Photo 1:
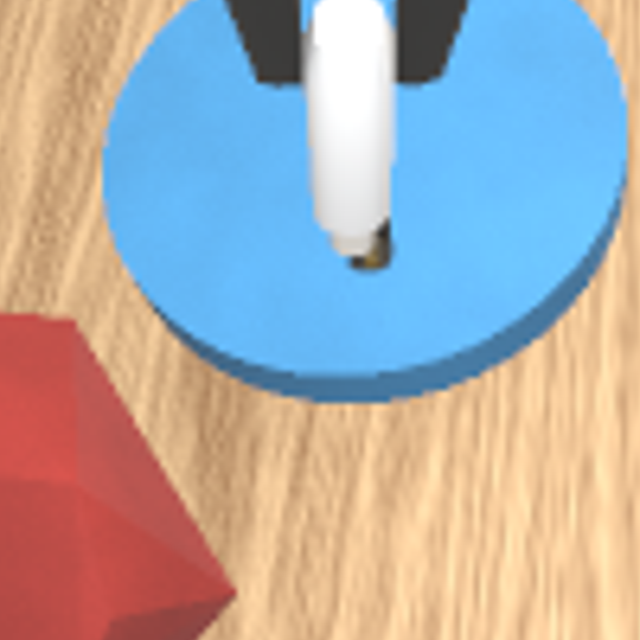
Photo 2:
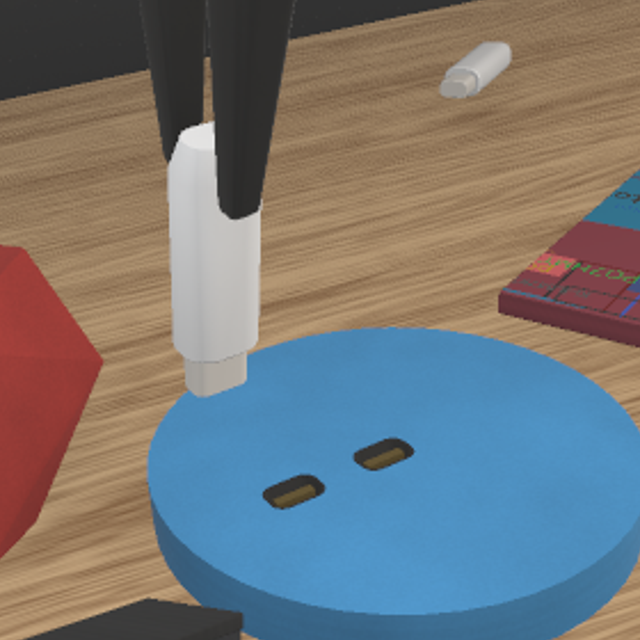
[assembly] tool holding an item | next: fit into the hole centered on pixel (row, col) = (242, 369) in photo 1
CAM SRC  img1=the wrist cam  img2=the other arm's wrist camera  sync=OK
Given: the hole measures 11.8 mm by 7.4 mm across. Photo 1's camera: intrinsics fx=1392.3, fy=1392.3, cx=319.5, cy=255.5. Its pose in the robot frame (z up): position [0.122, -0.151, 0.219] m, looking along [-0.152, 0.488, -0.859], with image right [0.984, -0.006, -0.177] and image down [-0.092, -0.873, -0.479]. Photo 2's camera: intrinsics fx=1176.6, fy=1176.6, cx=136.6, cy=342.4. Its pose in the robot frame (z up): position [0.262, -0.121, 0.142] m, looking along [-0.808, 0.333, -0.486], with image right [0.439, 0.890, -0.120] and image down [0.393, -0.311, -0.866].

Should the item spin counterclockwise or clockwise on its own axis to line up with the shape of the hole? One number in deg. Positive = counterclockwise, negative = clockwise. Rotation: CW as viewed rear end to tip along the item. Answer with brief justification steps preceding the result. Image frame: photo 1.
Across its tip, its midline runs from (330, 226) to (373, 225)
Matched to the hole, that would run from (330, 226) to (373, 225)
So it's rolled about 0°
So: 0
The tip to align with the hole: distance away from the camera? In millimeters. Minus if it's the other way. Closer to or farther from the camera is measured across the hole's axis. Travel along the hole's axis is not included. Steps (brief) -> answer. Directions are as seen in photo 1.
Photo 1: tip at (352, 225), hole at (369, 242)
Photo 2: tip at (215, 381), hole at (293, 491)
Let g be the gap along the axis, d the offset away from photo 1's camera, and s the offset to the right in photo 1
s ≈ -2.0 mm
In photo 1 it looks 3.3 mm out along the axis: 0.51 g + 0.86 d + 0.01 s = 3.3
In photo 2 it looks 21.2 mm out along the axis: 0.8 g + 0.42 d - 0.43 s = 21.2
Solving: g = 34.0 mm, d = -16.3 mm
So: 16.3
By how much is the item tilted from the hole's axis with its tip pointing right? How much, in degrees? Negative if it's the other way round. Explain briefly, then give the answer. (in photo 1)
Tip at (352, 225)
50 mm back along its center line: (348, 27)
If it were straight, that would be at (291, 34)
The difference has a component of 56.3 px right
At about 7.69 px/mm, that's 56.3 / 7.69 = 7.3 mm
Its rear end leans asin(7.3 / 50) = 8° that way, so its tip points left
So: -8
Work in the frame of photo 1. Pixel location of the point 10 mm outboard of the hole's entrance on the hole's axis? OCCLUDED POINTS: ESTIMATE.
(361, 215)
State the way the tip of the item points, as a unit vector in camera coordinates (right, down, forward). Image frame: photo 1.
[0.03, 0.50, 0.87]
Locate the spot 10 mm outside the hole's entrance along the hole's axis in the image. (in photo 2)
(291, 451)
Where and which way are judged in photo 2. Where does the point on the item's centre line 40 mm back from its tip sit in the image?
(214, 193)
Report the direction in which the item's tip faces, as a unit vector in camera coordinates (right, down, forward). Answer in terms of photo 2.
[0.04, 0.80, 0.60]
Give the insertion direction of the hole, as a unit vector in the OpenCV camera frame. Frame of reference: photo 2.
[0.12, 0.87, 0.49]
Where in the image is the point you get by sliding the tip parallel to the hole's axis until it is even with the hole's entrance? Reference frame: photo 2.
(230, 524)
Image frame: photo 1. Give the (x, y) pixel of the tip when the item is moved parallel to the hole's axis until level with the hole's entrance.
(381, 318)
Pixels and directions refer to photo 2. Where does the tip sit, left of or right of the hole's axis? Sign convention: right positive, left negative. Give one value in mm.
-13.4
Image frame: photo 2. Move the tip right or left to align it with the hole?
Right
